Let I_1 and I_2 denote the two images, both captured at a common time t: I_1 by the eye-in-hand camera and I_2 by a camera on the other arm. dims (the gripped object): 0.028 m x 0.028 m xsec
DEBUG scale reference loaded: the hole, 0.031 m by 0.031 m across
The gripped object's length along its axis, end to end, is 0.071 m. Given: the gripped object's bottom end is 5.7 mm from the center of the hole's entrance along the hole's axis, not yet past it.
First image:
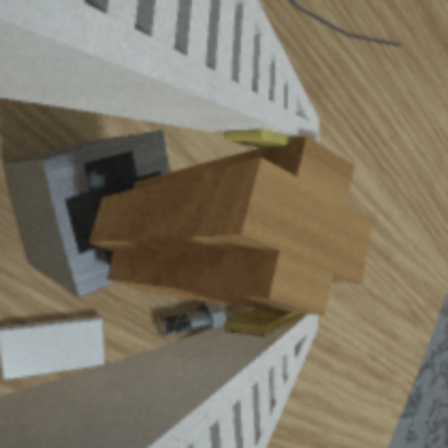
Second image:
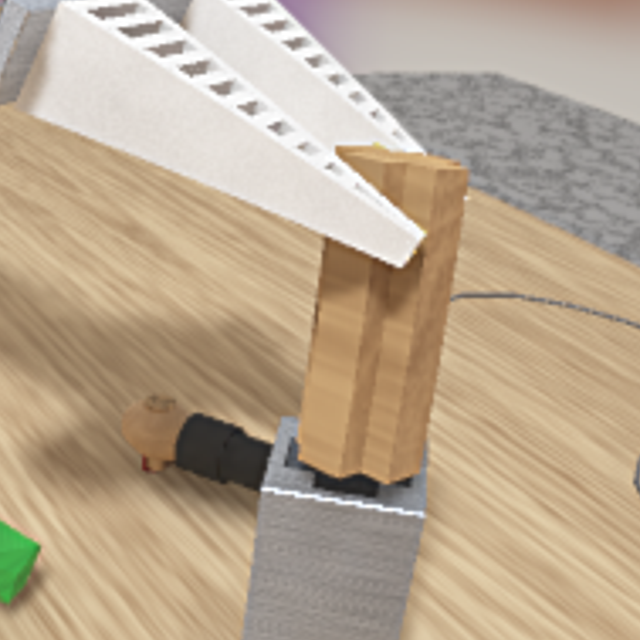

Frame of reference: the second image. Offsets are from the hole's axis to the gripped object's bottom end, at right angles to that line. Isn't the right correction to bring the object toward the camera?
No
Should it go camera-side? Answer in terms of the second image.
No.
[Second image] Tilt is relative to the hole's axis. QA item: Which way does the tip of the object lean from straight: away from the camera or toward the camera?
The tip leans 8° toward the camera.
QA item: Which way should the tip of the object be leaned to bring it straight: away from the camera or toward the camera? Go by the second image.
The tip should be leaned 8° away from the camera.
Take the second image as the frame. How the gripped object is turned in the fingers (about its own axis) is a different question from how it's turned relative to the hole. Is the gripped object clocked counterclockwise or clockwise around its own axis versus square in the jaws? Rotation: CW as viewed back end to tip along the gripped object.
clockwise
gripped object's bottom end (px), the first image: (139, 237)
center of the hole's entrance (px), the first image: (120, 210)
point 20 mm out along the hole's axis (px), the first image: (152, 215)
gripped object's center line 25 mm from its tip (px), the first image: (182, 234)
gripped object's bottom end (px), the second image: (357, 457)
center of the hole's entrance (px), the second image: (349, 461)
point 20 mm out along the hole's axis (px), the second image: (361, 387)
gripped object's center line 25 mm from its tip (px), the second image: (373, 355)
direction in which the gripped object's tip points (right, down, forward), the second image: [-0.07, 0.93, 0.37]
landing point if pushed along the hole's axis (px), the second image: (353, 478)
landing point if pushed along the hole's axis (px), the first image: (131, 235)
